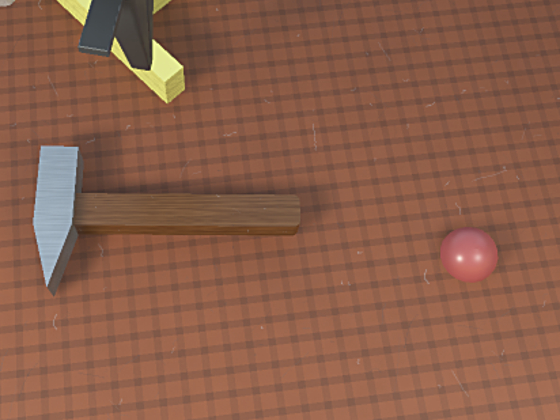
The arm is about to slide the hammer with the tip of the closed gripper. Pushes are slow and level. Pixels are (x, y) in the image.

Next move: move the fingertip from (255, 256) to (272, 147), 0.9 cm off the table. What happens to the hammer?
It slides, and turns counterclockwise by about 25° (seen from above).
